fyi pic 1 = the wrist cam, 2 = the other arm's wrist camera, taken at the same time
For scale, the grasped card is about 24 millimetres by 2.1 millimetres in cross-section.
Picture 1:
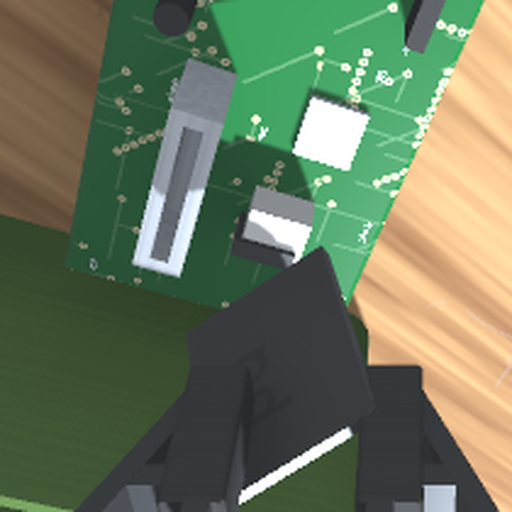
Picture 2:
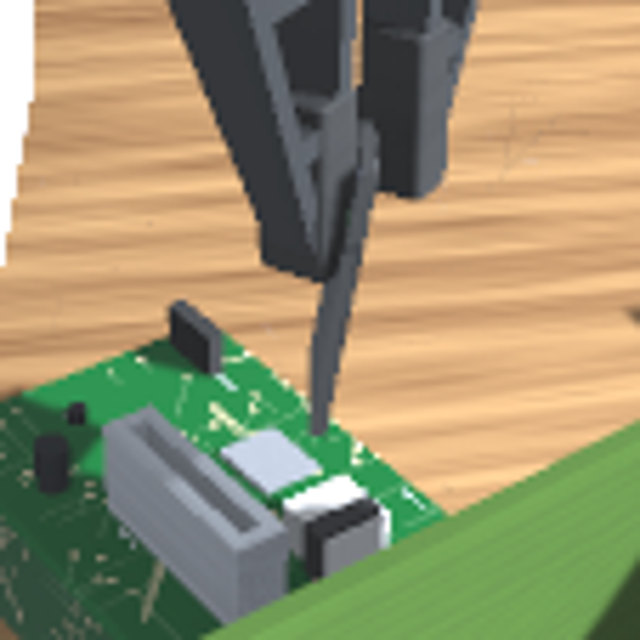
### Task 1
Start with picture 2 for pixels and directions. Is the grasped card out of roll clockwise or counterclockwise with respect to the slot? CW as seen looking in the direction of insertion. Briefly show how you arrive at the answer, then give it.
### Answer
Across its leading end, its midline runs from x=307, y=393 to x=324, y=396
Matched to the slot, that would run from x=309, y=395 to x=322, y=393
So it's rolled about 39° clockwise
So: Clockwise
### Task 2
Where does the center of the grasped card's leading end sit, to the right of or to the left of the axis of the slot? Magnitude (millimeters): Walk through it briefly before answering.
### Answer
Leading end at x=316, y=394, slot at x=192, y=475
Gap along the axis ≈ 9.2 mm
Pushed straight in, it lands at x=313, y=454
Its miss has a component of 121.4 px right
Scale that way ≈ 8.2 px/mm
Offset = 121.4 / 8.2 = 14.8 mm
So: Right, 14.8 mm
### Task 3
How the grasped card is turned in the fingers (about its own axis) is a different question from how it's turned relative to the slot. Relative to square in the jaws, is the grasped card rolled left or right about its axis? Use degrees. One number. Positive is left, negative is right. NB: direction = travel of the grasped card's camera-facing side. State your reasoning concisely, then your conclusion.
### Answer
Across its leading end, its midline runs from x=307, y=393 to x=324, y=396
Square in the fingers, that would run from x=308, y=391 to x=323, y=397
So it's rolled about 30° right
So: -30
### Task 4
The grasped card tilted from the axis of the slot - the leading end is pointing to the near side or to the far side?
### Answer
Near side
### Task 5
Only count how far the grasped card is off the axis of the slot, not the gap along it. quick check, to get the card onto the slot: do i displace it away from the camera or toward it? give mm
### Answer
toward the camera, 4.5 mm
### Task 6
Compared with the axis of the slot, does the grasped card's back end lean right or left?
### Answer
Right
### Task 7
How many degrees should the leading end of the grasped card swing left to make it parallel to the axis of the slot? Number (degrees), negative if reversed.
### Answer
-9
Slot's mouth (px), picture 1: x=175, y=198
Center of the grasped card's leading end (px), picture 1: x=256, y=293
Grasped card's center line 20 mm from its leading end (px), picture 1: x=279, y=393
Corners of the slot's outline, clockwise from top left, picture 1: x=183, y=126, x=203, y=132, x=167, y=263, x=149, y=258
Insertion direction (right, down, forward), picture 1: [0.00, -0.67, 0.75]
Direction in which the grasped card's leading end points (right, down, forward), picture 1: [-0.27, -0.65, 0.71]
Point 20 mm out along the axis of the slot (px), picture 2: x=190, y=339
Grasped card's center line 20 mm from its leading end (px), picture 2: x=347, y=239
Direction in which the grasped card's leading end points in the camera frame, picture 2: [-0.19, 0.92, 0.35]
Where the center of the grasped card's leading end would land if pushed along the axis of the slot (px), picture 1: x=264, y=253
